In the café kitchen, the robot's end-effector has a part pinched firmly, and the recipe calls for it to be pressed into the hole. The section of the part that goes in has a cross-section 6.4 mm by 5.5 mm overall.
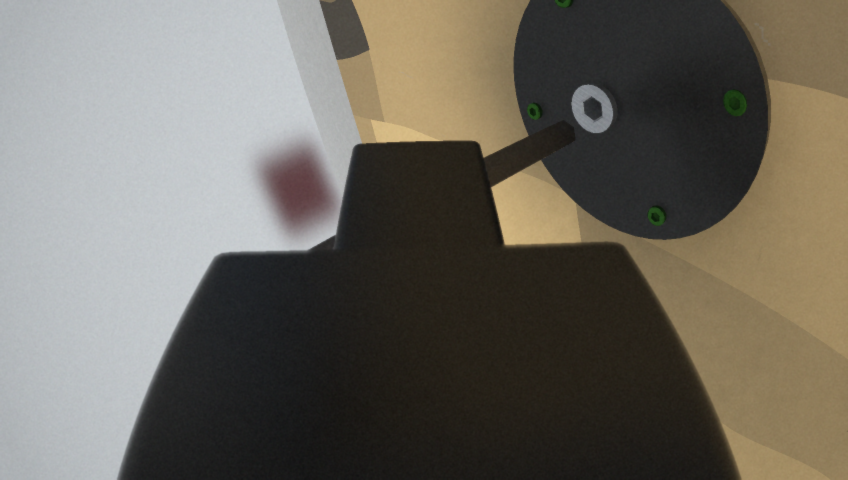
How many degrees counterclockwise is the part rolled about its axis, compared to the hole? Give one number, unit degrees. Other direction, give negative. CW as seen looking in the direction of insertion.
1
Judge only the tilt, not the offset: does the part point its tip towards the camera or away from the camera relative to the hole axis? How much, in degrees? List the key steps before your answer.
If it were straight, the part would be seen about 41° from end-on
It's seen about 41° from end-on
Its tail end leans 41 - 41 = 0°
Answer: 0°
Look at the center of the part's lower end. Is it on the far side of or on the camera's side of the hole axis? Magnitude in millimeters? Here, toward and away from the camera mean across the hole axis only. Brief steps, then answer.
Tip at [566, 132], hole at [591, 109]
Gap along the axis ≈ 16.2 mm
Pushed straight in, it lands at [600, 116]
Its miss has a component of 5.3 px towards the camera
Scale that way ≈ 2.87 px/mm
Offset = 5.3 / 2.87 = 1.8 mm
Answer: 1.8 mm to the camera's side
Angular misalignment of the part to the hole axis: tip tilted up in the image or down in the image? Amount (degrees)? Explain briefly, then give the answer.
Tip at [566, 132]
20 mm back along its center line: [509, 161]
If it were straight, that would be at [507, 159]
The difference has a component of 2.8 px down in the image
At about 4.96 px/mm, that's 2.8 / 4.96 = 0.6 mm
Its tail end leans asin(0.6 / 20) = 2° that way, so its tip points up in the image
Answer: 2° up
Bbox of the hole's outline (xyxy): [582, 97, 601, 120]
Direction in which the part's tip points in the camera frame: [0.82, -0.48, 0.33]
